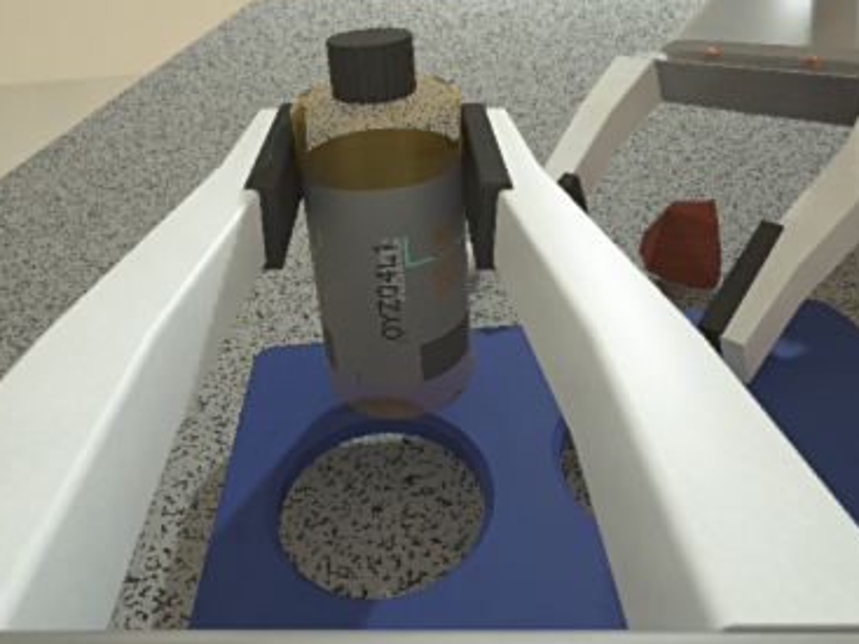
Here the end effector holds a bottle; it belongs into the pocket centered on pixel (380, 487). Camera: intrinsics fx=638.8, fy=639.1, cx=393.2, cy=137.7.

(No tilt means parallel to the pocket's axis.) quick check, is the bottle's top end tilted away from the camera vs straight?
no

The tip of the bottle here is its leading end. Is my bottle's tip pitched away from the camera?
Yes.

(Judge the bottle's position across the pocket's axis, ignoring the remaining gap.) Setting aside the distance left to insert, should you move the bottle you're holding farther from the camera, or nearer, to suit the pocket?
Nearer

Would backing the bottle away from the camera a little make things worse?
Yes

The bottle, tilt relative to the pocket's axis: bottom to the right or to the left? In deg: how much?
right, 1°

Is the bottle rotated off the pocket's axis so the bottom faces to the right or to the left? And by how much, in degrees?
right, 1°

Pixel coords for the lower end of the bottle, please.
[401, 370]

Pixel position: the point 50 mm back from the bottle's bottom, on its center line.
[383, 192]

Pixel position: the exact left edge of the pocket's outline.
[275, 499]

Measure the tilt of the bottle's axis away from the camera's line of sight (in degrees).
50°

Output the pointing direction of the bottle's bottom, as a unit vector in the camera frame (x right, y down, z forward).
[0.08, 0.93, 0.35]

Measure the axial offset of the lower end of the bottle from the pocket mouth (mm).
10.5 mm

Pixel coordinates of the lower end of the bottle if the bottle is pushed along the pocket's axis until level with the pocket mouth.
[403, 404]

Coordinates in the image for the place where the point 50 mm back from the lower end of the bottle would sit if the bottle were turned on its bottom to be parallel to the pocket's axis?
[387, 189]
